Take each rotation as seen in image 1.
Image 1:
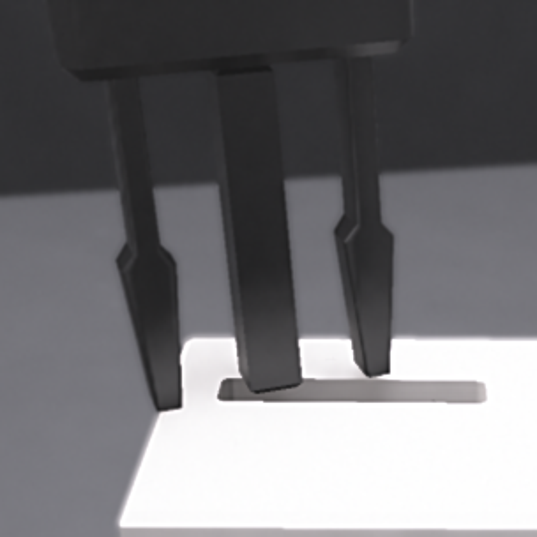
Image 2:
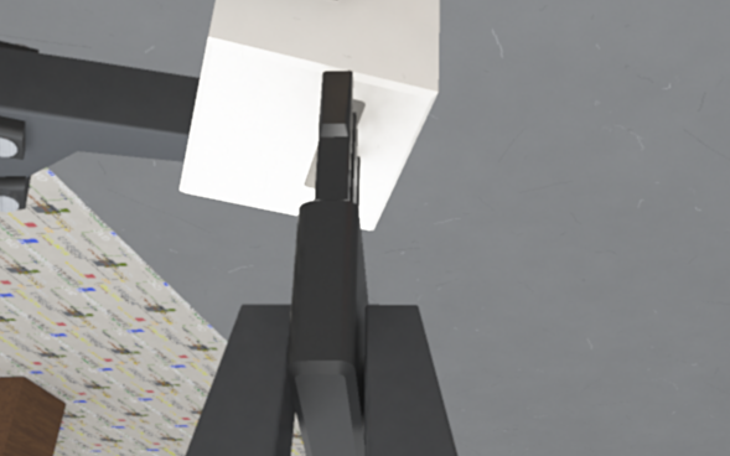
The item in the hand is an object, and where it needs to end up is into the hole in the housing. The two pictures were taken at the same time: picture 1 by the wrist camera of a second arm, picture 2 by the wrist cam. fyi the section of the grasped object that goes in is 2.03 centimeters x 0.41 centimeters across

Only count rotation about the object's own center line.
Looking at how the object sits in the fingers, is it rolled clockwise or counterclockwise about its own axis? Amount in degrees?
counterclockwise, 4°
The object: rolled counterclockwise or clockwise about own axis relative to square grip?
counterclockwise
